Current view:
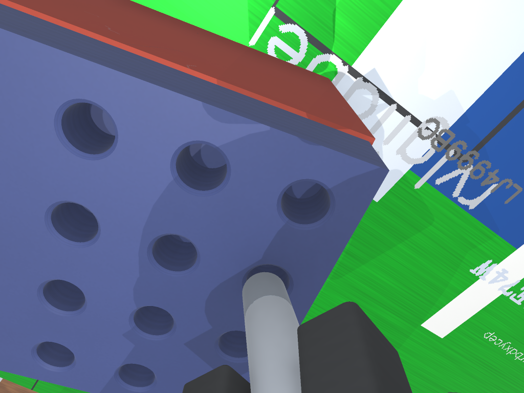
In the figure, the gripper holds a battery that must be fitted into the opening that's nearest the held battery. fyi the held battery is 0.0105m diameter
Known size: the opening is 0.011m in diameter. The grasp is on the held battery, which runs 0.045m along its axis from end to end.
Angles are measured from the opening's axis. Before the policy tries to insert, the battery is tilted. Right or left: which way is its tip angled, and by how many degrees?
Left, 6.7 degrees
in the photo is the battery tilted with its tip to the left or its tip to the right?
left
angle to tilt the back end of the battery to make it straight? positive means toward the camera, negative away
-17.5°
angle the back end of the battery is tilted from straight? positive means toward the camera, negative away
+17.5°
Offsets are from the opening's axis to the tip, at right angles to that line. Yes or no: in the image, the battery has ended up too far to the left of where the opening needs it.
Yes
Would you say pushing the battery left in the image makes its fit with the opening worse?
Yes
